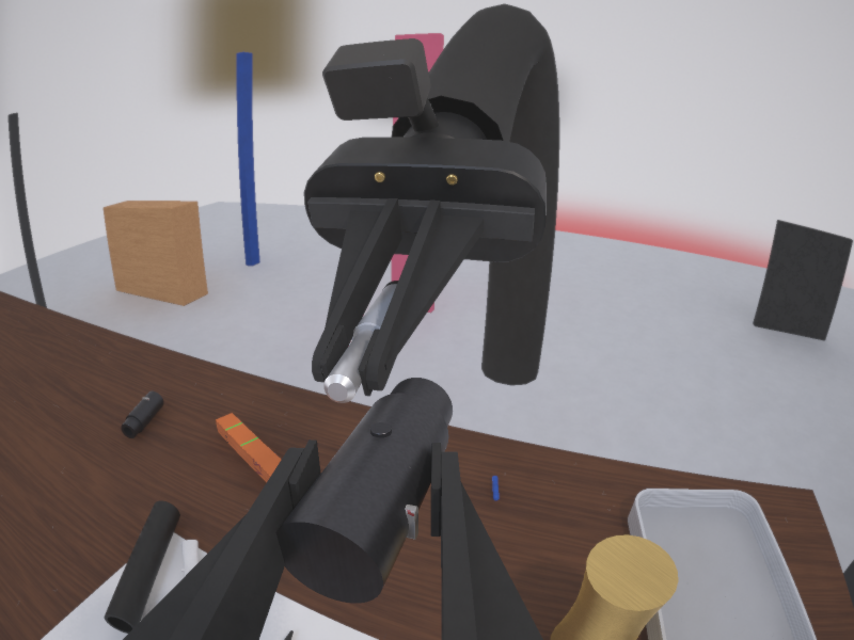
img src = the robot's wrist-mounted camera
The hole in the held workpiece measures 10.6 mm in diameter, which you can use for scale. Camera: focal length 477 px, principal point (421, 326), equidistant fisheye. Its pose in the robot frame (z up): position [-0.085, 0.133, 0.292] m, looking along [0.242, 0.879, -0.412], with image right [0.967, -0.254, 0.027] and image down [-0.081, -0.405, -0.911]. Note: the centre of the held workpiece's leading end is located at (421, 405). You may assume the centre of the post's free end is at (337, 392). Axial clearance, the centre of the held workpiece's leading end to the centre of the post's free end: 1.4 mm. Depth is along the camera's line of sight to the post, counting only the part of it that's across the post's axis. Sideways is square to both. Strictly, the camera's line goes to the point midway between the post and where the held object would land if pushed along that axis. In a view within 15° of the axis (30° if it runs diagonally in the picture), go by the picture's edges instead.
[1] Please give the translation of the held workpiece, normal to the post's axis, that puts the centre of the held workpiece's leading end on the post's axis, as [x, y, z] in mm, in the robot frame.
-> [-23.6, 10.3, 0.5]
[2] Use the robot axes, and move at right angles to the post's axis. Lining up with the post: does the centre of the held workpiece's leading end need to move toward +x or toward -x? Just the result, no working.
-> -x
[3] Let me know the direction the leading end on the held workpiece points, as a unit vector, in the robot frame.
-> [0.52, 0.85, -0.04]
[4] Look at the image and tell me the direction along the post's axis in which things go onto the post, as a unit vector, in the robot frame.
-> [0.40, 0.92, -0.03]
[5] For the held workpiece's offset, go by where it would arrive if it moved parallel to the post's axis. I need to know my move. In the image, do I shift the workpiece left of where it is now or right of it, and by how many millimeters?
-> Left of it, 24 mm
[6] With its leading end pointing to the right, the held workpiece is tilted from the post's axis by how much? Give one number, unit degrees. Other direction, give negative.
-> 8
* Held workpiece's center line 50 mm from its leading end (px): (352, 523)
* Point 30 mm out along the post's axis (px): (301, 451)
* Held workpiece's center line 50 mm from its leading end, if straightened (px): (383, 531)
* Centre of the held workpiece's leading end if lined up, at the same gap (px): (336, 394)
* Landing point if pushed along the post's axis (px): (422, 403)
